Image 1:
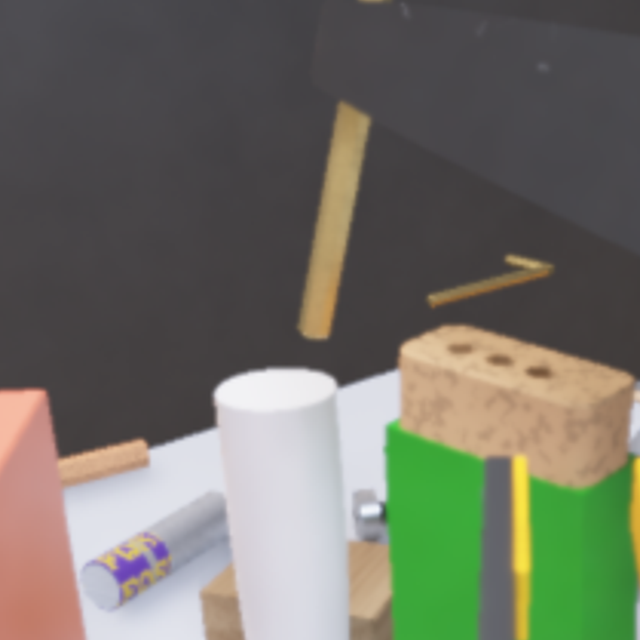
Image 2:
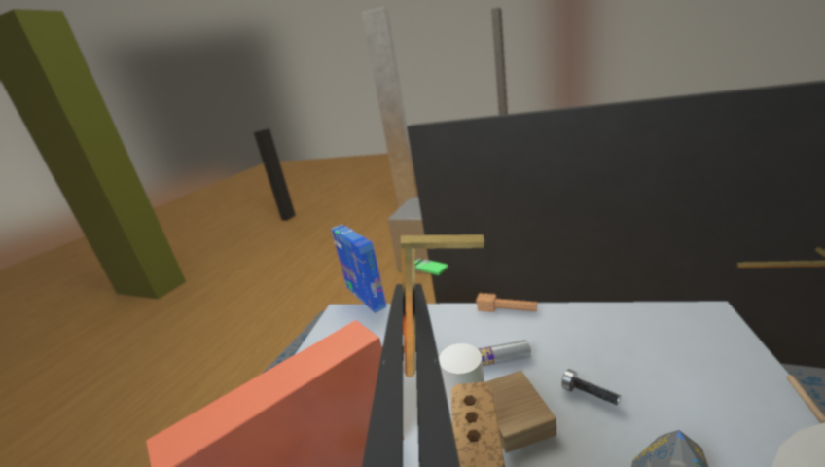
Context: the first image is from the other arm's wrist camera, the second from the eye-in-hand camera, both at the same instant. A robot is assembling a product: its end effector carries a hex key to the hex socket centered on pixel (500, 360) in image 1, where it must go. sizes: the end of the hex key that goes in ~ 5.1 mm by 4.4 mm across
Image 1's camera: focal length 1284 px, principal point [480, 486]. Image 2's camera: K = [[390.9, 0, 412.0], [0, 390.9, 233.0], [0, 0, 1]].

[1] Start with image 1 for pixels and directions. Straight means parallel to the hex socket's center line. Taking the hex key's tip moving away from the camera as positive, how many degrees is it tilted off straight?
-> -3.7°

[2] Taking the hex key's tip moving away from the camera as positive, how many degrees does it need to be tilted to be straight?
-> 3.7°

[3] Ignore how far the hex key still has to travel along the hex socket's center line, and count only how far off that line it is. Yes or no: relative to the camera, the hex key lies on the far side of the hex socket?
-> No

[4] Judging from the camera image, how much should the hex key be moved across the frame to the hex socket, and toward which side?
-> 33 mm toward the right

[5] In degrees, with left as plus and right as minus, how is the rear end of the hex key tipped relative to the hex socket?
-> -10.5°

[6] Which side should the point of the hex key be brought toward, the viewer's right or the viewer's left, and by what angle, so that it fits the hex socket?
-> The viewer's right, 10.5°

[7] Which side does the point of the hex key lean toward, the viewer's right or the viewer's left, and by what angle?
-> The viewer's left, 10.5°
